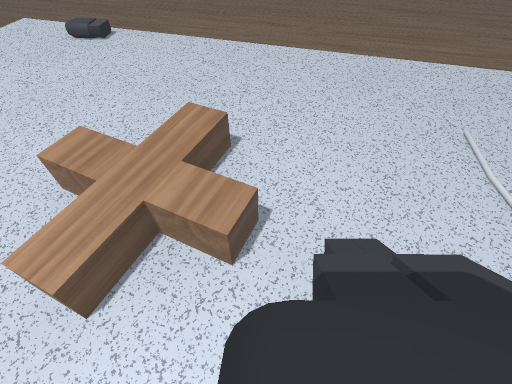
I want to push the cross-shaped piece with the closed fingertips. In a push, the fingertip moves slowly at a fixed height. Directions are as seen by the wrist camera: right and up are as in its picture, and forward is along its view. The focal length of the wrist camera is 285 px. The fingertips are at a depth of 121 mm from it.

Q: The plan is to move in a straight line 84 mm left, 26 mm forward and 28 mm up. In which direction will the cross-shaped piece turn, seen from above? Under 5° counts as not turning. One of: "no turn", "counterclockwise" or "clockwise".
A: no turn
